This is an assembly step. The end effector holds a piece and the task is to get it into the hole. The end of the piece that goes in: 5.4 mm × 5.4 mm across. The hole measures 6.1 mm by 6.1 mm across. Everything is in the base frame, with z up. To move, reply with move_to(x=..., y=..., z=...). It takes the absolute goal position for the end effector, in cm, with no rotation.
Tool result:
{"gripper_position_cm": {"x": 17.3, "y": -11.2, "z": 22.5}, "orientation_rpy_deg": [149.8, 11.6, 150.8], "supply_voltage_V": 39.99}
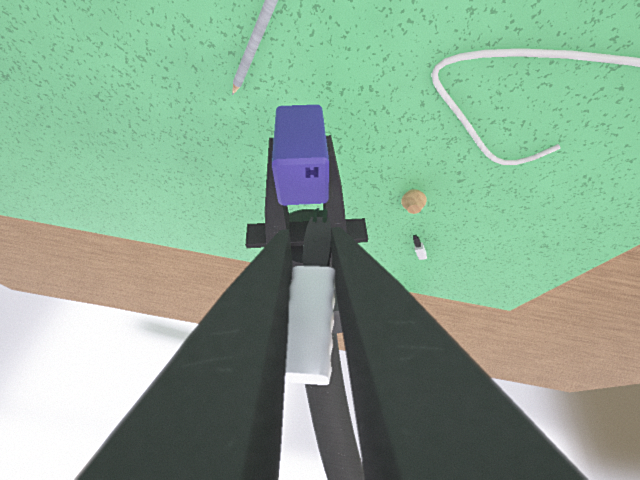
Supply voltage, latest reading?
39.99 V
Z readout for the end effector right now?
22.5 cm
